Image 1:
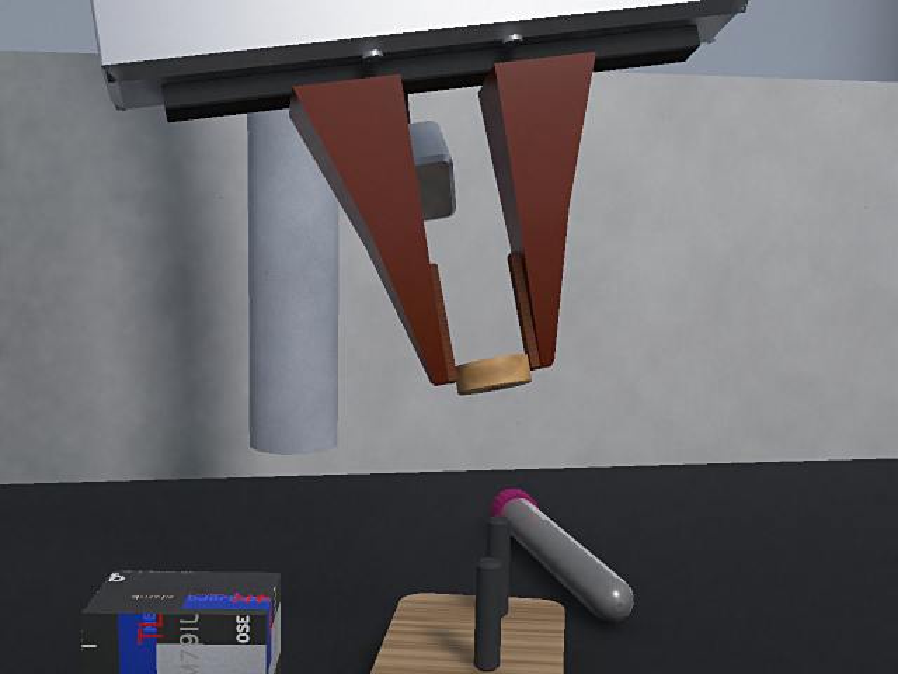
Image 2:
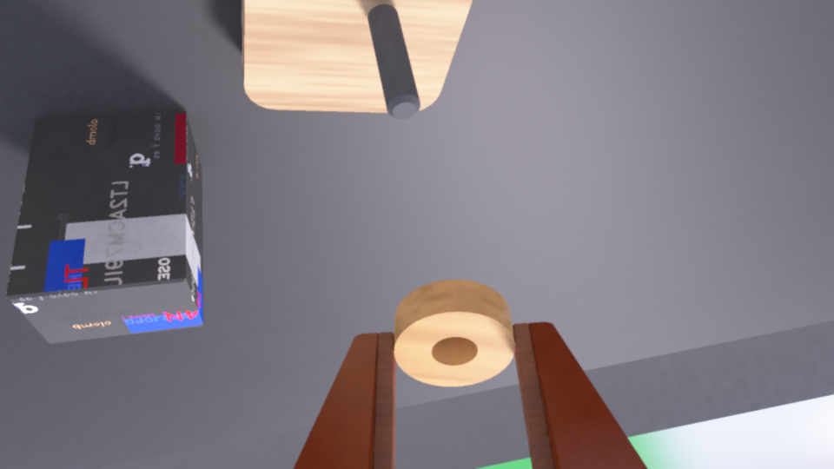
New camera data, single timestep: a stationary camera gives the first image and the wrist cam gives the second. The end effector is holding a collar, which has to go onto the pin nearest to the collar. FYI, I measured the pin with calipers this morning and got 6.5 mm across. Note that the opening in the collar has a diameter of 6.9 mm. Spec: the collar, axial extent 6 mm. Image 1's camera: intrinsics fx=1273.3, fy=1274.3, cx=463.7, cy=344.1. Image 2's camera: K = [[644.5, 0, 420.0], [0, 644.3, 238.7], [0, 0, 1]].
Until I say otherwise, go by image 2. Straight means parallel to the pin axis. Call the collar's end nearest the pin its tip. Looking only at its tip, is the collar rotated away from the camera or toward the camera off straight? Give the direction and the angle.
Away from the camera, 17.1°
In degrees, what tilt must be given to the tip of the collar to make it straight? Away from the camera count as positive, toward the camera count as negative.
-17.1°
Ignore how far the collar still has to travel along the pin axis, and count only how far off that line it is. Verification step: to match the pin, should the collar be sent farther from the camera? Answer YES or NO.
NO
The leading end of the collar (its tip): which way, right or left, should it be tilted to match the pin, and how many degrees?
Left, 6.9°
